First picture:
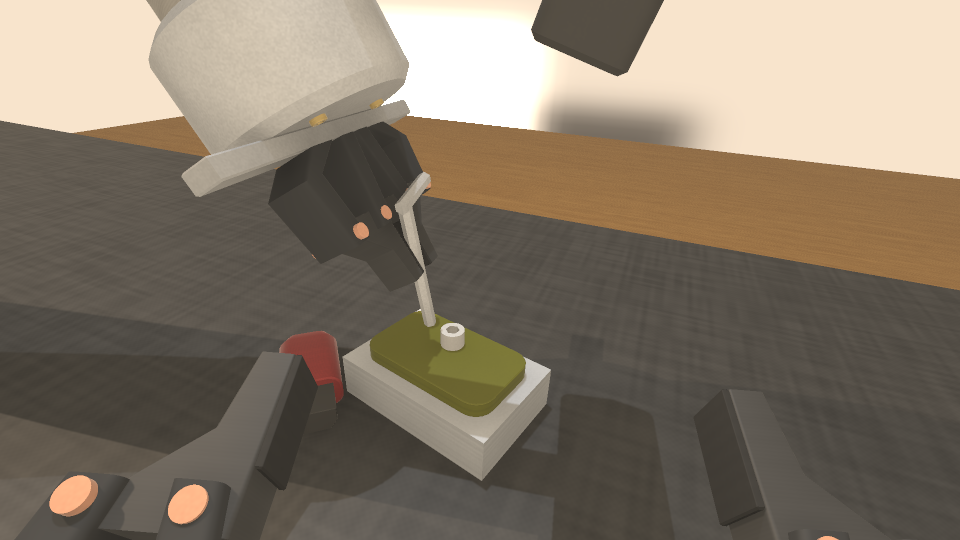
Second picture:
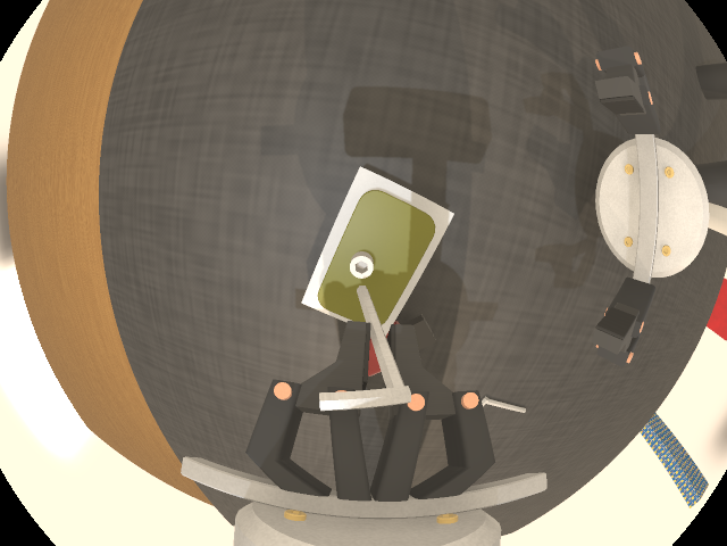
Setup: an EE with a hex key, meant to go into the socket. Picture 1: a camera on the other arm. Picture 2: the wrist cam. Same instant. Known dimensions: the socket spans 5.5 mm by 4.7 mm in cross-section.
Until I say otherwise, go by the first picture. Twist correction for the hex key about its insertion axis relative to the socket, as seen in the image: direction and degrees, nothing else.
clockwise 20°

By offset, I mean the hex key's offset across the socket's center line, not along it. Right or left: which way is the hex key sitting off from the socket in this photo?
left

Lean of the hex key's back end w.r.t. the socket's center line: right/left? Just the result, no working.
left

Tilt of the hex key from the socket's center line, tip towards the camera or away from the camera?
away

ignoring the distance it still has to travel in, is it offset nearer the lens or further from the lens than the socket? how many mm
further from the lens, 2.2 mm

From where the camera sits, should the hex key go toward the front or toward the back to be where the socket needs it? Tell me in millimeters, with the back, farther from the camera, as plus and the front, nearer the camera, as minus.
-2.2 mm
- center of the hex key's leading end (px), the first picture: [430, 323]
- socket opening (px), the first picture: [452, 329]
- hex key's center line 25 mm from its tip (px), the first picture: [419, 272]
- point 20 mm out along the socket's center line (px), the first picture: [453, 284]
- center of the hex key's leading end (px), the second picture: [362, 289]
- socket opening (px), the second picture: [361, 267]
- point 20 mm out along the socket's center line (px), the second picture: [359, 287]
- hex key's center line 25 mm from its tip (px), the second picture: [375, 327]
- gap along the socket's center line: 1.6 mm
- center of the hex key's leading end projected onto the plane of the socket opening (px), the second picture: [362, 288]
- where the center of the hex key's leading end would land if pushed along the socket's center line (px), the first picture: [430, 326]
